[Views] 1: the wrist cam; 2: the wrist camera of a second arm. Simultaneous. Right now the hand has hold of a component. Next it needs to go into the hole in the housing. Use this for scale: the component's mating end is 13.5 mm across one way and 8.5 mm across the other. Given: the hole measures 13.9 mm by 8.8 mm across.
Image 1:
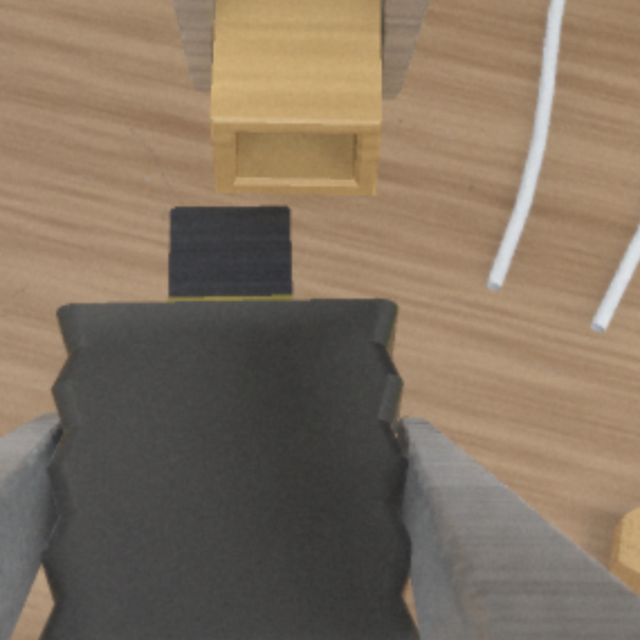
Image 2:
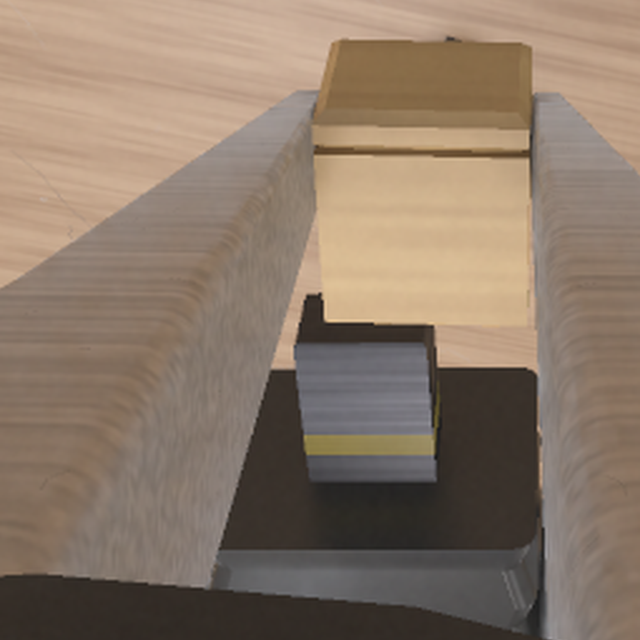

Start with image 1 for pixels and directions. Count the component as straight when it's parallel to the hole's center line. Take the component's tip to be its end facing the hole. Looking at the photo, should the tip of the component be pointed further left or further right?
It should be pointed further right.
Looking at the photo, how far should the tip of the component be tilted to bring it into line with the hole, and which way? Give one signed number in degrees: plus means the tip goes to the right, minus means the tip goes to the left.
2°
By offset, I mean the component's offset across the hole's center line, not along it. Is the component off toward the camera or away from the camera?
away from the camera
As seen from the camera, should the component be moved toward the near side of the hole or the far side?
near
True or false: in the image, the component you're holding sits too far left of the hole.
True
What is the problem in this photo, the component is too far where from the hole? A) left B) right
A
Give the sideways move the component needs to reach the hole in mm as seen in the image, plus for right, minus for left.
+7.2 mm
